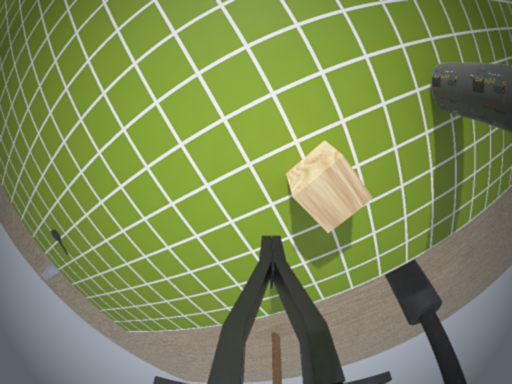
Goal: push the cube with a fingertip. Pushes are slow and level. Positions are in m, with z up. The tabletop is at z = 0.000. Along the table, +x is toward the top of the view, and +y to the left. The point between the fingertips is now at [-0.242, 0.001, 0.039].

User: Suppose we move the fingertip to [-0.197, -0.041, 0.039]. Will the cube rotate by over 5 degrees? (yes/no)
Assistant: no

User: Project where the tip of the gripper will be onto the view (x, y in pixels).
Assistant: [327, 198]

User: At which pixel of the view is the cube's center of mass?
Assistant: [327, 184]

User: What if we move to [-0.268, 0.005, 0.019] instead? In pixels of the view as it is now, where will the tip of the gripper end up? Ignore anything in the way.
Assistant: [264, 252]

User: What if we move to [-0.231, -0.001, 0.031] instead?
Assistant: [273, 229]

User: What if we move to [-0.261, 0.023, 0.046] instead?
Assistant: [245, 266]

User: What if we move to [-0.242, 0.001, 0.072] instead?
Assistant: [271, 274]

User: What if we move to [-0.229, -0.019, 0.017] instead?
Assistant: [293, 218]

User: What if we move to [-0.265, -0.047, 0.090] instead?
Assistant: [333, 307]

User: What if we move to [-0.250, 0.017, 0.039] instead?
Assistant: [251, 251]
